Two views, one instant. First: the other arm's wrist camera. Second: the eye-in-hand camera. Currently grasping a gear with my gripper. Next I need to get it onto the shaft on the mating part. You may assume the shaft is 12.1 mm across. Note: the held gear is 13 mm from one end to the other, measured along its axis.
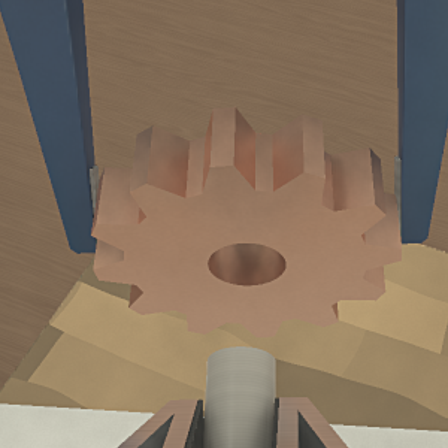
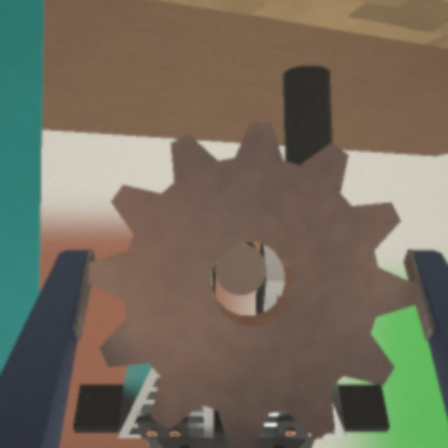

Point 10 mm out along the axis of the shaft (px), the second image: (242, 272)
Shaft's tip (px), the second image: (240, 269)
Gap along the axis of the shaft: 0.020 m
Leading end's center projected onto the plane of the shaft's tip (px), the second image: (243, 271)
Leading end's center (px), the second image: (247, 278)
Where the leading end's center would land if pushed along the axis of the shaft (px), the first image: (244, 361)
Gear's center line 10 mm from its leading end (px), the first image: (247, 222)
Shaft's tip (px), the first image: (241, 362)
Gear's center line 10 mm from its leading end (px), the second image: (250, 282)
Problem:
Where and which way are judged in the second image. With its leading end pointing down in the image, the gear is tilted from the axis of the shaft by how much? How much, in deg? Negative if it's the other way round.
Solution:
0
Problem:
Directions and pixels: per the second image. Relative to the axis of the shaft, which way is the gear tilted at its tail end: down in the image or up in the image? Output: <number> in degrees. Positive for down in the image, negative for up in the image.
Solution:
0
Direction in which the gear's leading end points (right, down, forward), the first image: [0.02, 0.82, -0.57]
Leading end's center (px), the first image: (247, 265)
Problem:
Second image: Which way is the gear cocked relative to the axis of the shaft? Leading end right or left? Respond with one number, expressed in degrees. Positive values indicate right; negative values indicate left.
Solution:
0
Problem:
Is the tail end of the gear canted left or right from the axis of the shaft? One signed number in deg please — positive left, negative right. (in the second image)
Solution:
0
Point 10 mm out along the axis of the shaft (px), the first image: (242, 312)
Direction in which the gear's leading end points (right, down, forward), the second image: [0.00, 0.08, 1.00]
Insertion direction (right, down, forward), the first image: [0.01, 0.83, -0.56]
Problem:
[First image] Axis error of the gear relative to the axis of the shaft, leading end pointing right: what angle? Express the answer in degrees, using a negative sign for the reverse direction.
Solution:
0
